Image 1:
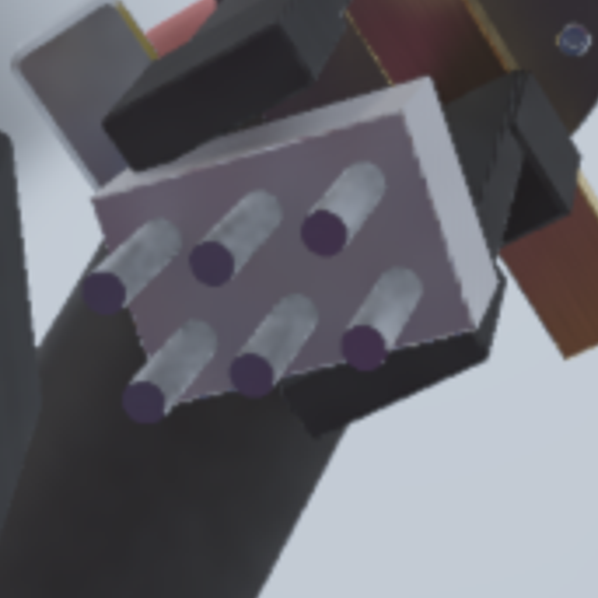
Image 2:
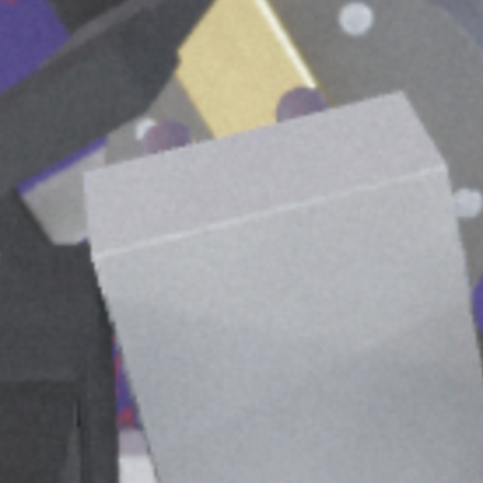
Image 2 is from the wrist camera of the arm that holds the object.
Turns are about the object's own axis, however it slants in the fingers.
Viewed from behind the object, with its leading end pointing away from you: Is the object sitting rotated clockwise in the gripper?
no
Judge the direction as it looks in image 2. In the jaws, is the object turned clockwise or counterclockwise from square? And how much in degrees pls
counterclockwise, 12°
